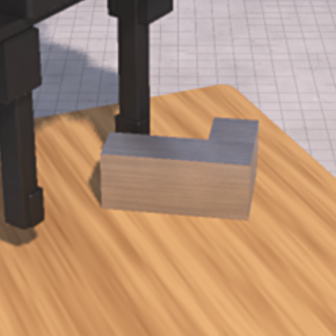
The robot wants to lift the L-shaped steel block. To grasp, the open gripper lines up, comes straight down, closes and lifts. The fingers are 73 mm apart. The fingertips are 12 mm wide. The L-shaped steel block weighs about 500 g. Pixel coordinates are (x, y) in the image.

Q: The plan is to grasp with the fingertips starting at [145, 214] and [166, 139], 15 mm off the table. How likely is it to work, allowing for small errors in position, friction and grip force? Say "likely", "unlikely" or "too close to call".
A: likely
